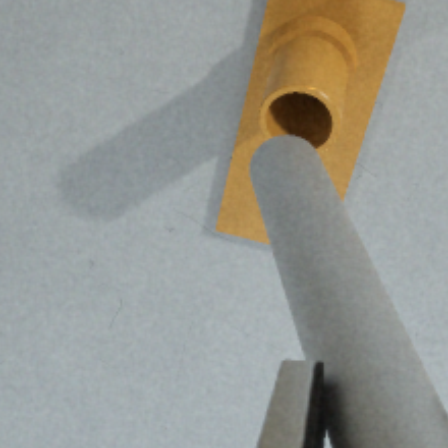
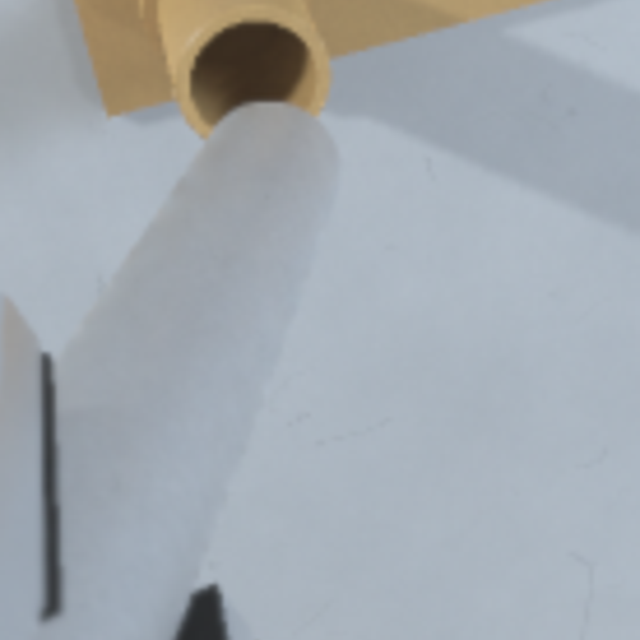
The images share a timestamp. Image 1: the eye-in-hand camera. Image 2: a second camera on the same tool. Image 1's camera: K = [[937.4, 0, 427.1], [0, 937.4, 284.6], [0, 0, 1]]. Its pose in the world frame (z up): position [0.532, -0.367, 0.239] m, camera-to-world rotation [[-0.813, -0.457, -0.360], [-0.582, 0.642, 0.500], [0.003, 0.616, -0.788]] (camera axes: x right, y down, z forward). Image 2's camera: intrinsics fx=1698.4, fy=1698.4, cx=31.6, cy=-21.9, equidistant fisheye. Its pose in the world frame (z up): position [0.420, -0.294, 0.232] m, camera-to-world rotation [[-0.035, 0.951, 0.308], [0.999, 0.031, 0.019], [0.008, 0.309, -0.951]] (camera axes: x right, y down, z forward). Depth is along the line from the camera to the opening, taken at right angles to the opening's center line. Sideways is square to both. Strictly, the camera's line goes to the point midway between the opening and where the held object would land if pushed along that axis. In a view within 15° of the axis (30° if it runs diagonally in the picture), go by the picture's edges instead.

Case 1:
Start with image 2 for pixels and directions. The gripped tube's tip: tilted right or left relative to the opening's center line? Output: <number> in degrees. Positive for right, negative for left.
12
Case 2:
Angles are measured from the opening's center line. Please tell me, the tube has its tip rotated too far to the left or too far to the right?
Too far to the right.
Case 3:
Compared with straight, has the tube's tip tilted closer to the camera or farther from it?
Farther from the camera.
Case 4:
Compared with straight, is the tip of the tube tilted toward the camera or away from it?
The tip is tilted 13° away from the camera.
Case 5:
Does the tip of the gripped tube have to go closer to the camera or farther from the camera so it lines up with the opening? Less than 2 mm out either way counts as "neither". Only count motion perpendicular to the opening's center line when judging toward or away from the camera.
neither
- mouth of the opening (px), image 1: (299, 122)
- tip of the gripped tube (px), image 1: (285, 169)
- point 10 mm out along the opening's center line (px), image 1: (294, 143)
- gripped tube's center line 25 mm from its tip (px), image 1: (304, 215)
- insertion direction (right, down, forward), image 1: [0.00, -0.62, 0.79]
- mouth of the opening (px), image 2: (253, 81)
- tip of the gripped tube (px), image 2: (271, 170)
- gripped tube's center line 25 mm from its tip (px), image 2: (235, 240)
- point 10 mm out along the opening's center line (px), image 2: (264, 112)
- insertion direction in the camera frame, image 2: [-0.01, -0.31, 0.95]
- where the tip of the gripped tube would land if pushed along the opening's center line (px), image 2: (244, 89)
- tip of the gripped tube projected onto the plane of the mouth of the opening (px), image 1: (297, 116)
